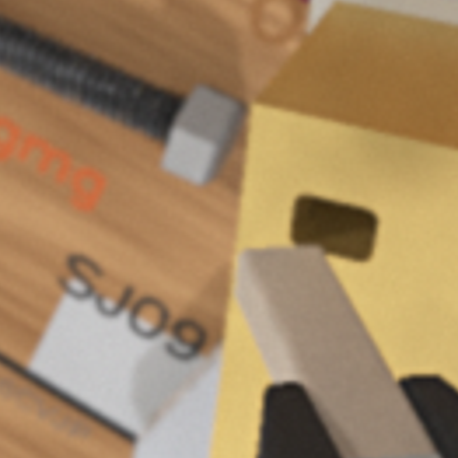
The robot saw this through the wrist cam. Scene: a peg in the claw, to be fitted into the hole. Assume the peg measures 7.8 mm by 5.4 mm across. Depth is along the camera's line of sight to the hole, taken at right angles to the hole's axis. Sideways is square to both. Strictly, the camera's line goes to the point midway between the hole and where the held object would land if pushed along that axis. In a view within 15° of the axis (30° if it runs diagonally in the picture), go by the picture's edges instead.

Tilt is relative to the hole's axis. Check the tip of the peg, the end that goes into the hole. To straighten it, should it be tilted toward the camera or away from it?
Toward the camera
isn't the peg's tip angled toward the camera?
no
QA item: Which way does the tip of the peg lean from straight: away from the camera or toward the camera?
The tip leans 18° away from the camera.
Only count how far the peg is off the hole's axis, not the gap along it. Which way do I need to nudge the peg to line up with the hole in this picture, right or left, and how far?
Right, 2.0 mm
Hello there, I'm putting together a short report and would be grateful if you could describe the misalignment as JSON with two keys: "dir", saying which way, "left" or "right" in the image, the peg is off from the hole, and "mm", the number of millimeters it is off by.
{"dir": "left", "mm": 2.0}
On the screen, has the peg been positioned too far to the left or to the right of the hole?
It has been positioned too far to the left.
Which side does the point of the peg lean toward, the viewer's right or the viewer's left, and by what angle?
The viewer's left, 26°
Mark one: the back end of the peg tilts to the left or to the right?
right
